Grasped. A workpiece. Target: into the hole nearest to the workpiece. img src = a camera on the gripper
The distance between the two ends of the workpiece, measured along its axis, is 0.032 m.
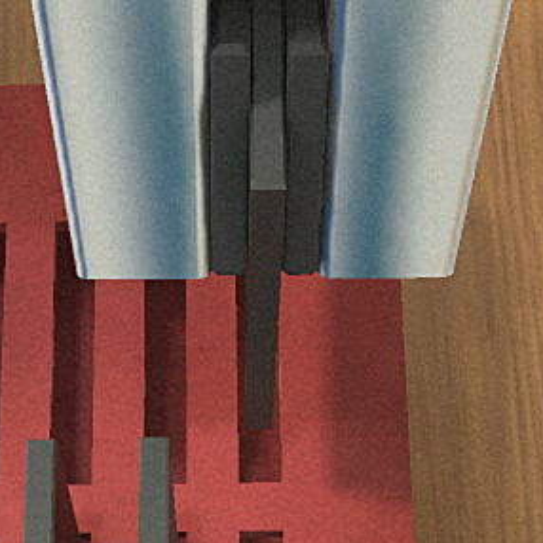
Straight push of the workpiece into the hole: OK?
Yes. It's lined up and straight, so guide it straight in.

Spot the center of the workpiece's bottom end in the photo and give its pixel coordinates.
[258, 295]

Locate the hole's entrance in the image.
[257, 346]

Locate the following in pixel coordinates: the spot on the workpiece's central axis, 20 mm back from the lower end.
[263, 140]

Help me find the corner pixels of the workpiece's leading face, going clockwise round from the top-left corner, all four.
[245, 168], [270, 168], [272, 430], [245, 430]

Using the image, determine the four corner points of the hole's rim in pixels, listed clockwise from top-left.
[234, 218], [276, 217], [282, 482], [238, 482]

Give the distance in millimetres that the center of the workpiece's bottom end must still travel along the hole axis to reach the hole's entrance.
8 mm

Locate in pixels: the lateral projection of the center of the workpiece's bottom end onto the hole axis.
[259, 299]

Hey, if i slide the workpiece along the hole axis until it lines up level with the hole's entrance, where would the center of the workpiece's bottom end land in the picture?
[256, 343]

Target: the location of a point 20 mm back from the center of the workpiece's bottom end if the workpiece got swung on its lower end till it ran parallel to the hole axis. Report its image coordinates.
[264, 138]

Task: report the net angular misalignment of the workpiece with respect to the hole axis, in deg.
1
